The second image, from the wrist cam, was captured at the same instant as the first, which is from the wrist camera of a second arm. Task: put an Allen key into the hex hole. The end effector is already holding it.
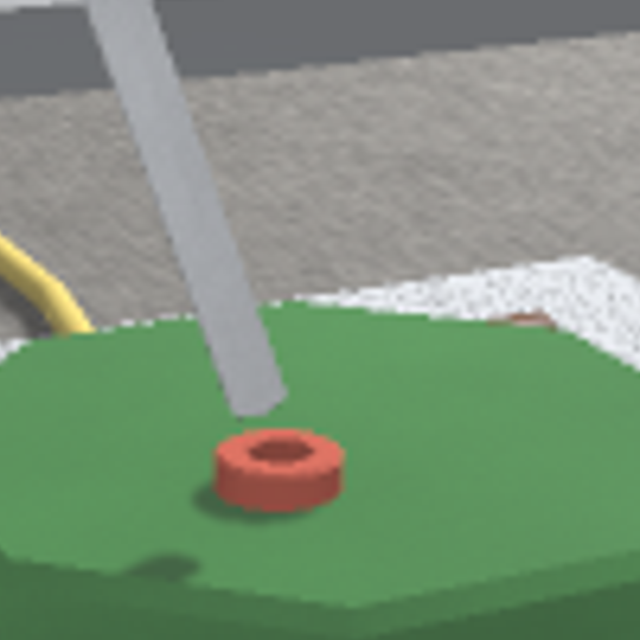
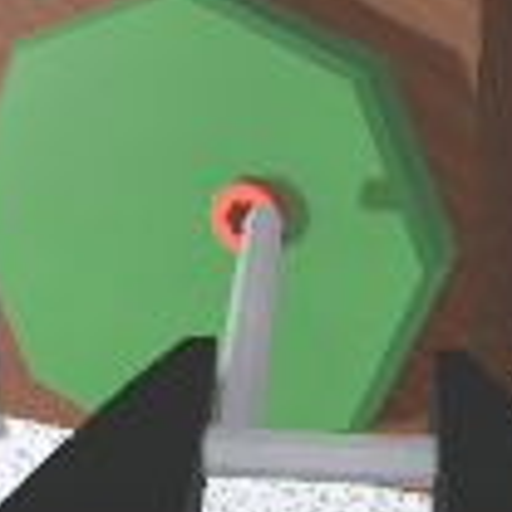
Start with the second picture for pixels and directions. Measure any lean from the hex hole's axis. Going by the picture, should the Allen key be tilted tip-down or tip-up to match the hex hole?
tip-down

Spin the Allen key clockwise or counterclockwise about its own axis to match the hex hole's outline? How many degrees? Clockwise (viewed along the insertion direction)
Hard to tell from this view: probably between 10° clockwise and 24° counterclockwise. A closer look or another angle would help.

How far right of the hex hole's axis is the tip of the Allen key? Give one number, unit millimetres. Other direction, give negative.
6

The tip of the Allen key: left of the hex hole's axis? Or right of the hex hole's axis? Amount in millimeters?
Right, 6 mm

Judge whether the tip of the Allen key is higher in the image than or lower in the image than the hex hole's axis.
Higher

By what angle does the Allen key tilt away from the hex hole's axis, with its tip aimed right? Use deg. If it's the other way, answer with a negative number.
-19

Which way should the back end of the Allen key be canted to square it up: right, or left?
It should be canted left.

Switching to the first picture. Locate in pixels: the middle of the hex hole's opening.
x=278, y=450

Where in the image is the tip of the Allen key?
x=258, y=402

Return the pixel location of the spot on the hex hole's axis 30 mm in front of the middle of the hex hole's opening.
x=278, y=83

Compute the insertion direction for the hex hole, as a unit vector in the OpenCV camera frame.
[0.00, 0.91, 0.42]

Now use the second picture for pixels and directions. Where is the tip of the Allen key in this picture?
x=264, y=218

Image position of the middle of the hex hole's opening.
x=244, y=219

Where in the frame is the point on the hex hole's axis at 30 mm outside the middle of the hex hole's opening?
x=146, y=293

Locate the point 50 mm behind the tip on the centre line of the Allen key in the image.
x=236, y=415

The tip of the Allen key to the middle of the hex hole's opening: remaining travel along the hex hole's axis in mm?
6 mm

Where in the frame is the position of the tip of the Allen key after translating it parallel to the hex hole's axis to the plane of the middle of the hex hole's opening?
x=282, y=204

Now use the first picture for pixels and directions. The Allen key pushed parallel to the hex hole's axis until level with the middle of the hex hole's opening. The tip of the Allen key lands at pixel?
x=258, y=478
